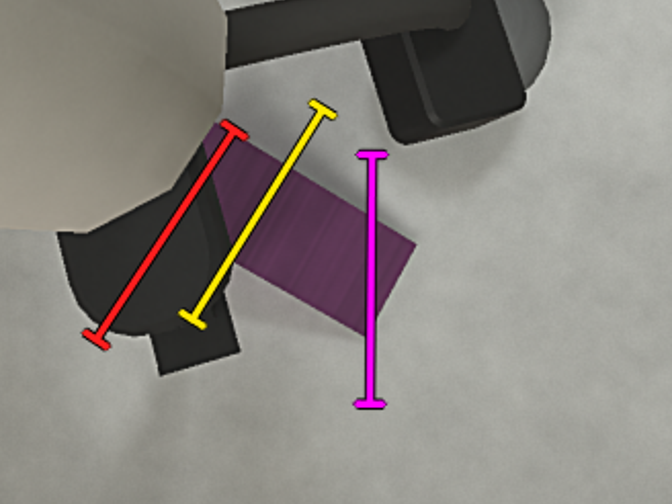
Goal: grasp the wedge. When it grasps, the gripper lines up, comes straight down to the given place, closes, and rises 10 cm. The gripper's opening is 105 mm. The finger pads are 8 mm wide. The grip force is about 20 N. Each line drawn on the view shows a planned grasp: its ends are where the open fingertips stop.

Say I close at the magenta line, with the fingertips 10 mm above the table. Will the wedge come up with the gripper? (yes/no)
no
